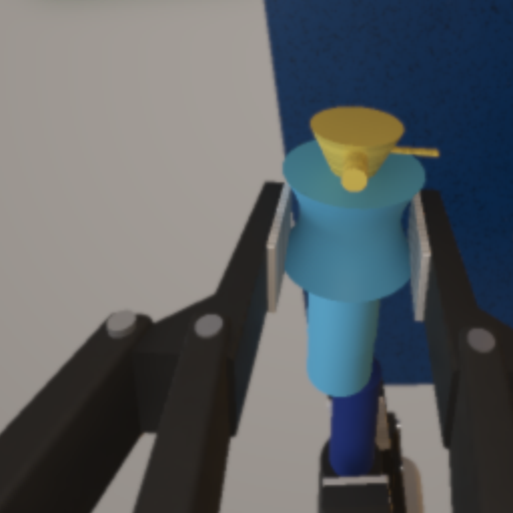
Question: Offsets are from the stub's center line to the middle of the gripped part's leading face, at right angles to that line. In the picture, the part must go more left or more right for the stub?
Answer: More right
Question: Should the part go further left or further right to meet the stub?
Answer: right
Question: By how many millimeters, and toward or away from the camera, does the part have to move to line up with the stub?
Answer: 2.1 mm away from the camera.
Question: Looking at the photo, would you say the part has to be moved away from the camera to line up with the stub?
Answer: Yes
